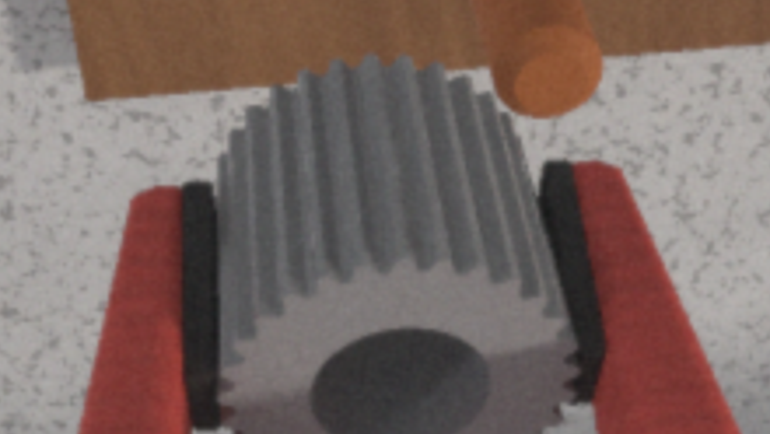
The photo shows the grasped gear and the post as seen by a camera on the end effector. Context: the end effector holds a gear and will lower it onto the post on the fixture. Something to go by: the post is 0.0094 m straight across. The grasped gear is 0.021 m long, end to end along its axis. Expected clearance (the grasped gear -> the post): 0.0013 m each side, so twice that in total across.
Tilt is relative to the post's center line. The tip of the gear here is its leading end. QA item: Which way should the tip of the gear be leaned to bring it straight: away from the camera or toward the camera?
The tip should be leaned 2.6° away from the camera.

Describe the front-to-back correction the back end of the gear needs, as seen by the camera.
Leaning toward the camera

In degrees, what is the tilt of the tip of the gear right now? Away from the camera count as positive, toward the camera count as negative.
-2.6°

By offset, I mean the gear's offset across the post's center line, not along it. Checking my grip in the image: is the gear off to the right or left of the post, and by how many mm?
Left, 16 mm

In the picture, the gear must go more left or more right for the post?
More right
